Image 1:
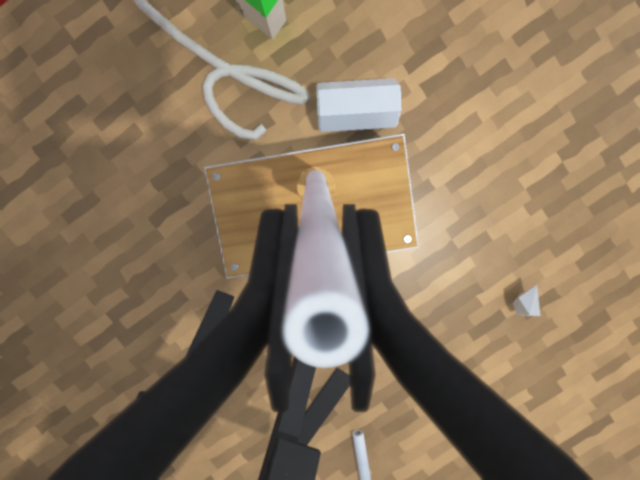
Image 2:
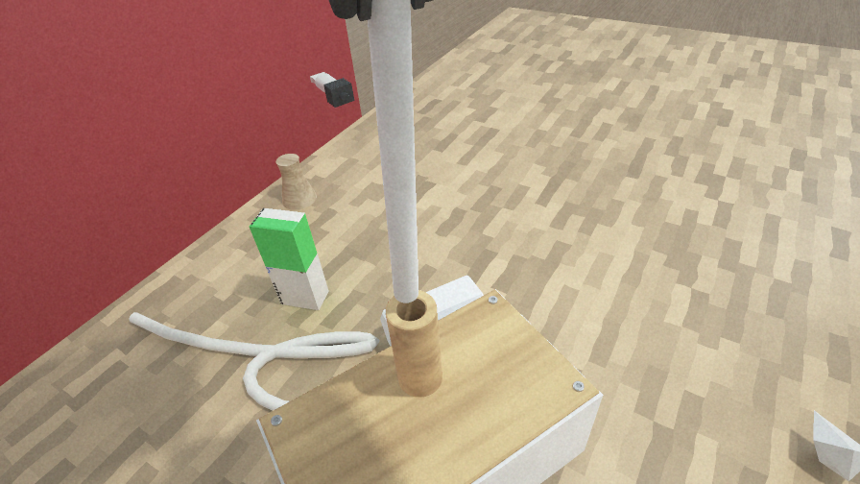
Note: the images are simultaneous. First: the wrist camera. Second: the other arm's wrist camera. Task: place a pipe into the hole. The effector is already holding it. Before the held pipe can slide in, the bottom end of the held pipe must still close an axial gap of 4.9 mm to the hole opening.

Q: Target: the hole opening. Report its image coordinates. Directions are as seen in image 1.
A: (315, 186)
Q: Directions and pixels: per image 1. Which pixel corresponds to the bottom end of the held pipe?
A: (315, 179)
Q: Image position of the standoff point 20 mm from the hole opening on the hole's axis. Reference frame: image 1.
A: (315, 186)
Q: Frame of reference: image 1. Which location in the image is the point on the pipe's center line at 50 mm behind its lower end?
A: (316, 198)
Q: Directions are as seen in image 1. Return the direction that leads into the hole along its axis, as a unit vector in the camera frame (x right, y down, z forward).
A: [-0.01, -0.14, 0.99]
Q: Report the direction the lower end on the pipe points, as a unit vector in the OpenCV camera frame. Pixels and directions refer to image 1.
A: [-0.02, -0.27, 0.96]
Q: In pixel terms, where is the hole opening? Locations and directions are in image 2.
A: (410, 308)
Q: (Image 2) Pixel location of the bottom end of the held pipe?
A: (406, 292)
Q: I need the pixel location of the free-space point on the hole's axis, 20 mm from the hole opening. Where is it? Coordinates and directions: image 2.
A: (405, 266)
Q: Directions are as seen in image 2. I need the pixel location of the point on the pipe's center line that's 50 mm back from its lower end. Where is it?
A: (399, 179)
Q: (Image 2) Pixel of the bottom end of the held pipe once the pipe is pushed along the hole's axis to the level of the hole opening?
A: (407, 302)
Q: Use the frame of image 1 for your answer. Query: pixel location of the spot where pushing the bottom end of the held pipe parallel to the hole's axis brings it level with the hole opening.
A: (315, 179)
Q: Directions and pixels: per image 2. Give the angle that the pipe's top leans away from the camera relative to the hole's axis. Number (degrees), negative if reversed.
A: -7
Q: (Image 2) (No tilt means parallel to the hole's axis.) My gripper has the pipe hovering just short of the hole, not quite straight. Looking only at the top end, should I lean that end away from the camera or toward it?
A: Away from the camera.
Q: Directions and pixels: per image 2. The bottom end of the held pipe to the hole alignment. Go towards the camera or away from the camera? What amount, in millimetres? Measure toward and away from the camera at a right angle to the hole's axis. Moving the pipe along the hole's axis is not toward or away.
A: Towards, 2.9 mm
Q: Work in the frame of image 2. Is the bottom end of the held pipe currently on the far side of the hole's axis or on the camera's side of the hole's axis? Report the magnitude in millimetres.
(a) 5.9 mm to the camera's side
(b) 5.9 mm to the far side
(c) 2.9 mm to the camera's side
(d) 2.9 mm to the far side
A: d
